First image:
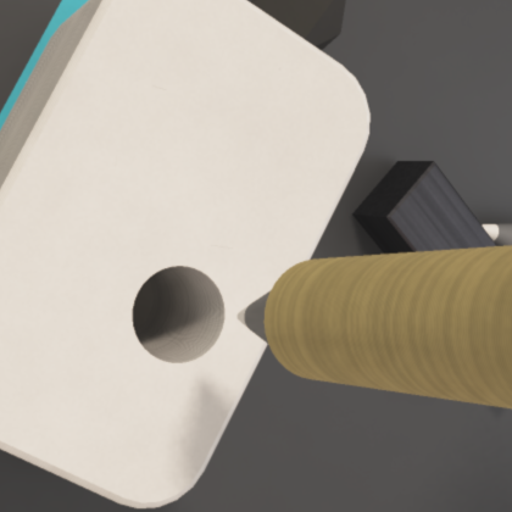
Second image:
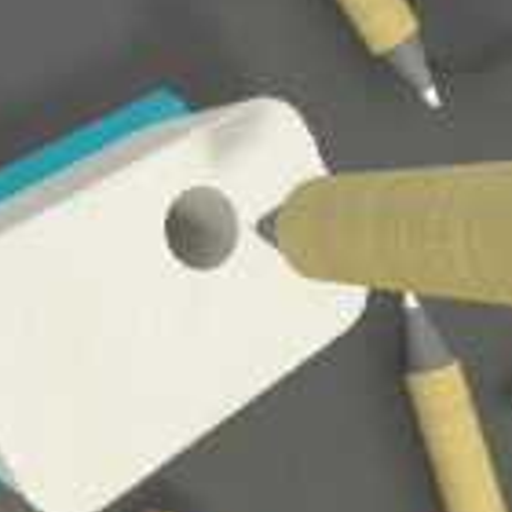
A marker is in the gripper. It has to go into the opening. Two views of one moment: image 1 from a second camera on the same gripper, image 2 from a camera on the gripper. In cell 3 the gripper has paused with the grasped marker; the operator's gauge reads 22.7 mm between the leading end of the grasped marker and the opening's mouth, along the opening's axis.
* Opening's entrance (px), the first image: [179, 314]
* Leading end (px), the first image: [241, 316]
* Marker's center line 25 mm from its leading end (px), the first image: [326, 319]
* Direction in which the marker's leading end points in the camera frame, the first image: [-0.40, 0.00, 0.92]
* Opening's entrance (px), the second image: [202, 228]
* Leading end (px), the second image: [253, 227]
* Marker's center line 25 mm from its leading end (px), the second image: [330, 228]
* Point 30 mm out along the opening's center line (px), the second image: [290, 226]
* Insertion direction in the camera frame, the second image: [-0.48, 0.02, 0.88]
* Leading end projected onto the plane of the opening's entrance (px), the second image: [190, 228]
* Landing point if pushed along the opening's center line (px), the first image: [191, 305]
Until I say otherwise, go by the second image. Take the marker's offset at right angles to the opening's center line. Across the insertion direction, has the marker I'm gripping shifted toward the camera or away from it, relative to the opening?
It has shifted toward the camera.
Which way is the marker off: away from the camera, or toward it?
toward
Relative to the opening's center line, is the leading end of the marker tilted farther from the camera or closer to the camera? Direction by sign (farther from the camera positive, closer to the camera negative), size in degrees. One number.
5
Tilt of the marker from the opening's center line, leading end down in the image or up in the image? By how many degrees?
1 deg up
